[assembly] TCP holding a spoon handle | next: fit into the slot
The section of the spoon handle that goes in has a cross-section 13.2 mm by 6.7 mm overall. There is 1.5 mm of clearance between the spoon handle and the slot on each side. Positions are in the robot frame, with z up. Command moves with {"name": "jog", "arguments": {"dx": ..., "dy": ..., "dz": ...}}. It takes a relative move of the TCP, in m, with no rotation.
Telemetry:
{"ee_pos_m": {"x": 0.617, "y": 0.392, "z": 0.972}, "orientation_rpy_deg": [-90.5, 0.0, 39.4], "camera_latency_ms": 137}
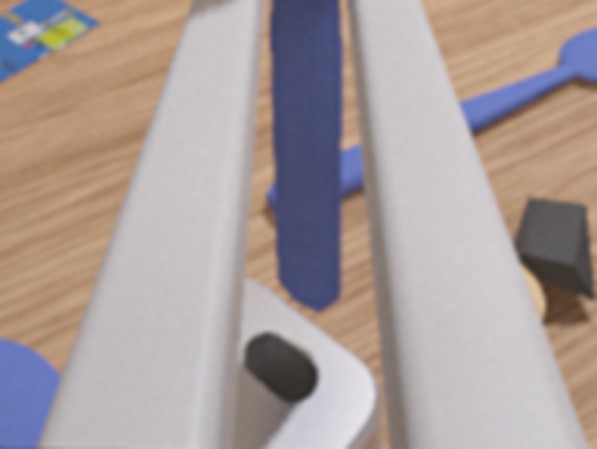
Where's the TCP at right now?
{"x": 0.617, "y": 0.392, "z": 0.972}
